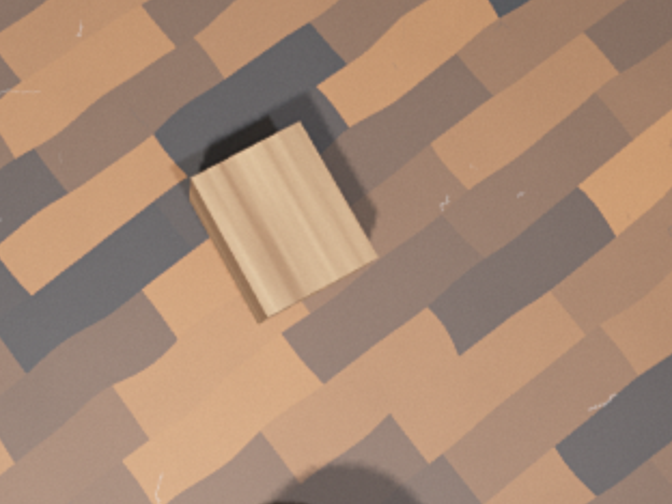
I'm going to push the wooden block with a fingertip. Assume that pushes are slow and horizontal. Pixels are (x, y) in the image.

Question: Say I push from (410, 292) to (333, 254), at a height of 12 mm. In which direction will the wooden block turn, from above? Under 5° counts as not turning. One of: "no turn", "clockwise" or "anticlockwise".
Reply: no turn

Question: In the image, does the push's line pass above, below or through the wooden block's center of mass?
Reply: Through it

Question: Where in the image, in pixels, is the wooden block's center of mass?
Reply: (278, 226)

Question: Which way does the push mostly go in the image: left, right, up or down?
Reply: left
